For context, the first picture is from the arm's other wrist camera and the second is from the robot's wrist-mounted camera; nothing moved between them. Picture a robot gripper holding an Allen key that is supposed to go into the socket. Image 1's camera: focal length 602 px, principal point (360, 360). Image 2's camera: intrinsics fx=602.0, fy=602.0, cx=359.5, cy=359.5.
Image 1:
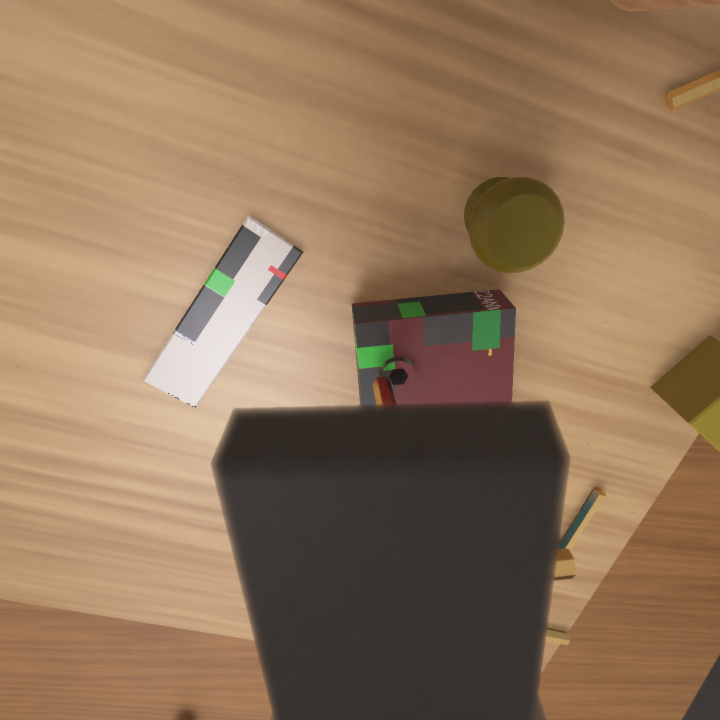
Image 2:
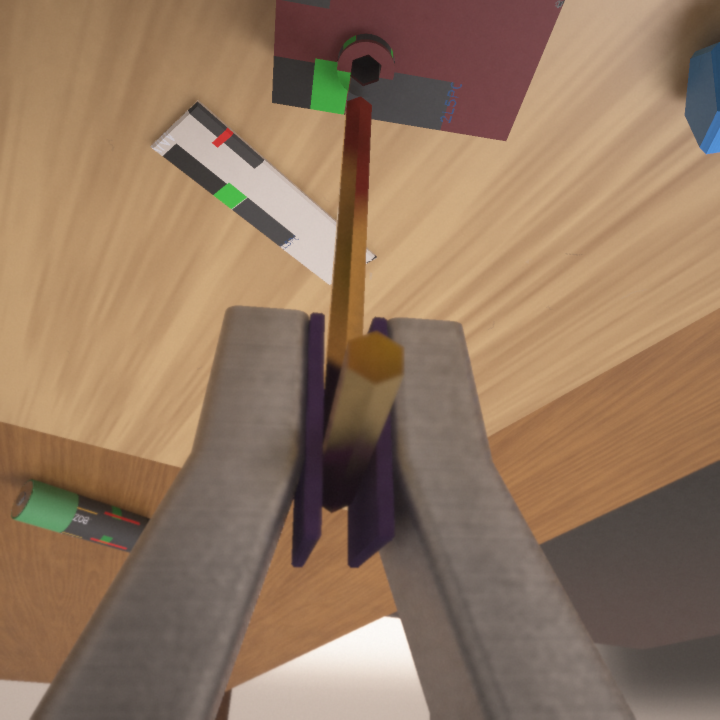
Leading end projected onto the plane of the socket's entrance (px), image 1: (380, 377)
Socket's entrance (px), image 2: (365, 70)
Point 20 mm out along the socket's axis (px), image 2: (362, 140)
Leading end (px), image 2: (358, 108)
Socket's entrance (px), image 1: (398, 376)
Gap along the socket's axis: 3.5 mm
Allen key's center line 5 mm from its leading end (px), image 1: (383, 392)
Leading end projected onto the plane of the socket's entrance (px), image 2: (359, 97)
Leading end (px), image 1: (381, 383)
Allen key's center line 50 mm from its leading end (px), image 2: (345, 329)
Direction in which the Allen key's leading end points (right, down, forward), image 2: [0.03, -0.82, 0.57]
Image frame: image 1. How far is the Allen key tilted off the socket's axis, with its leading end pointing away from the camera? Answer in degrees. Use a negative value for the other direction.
0
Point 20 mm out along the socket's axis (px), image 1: (408, 413)
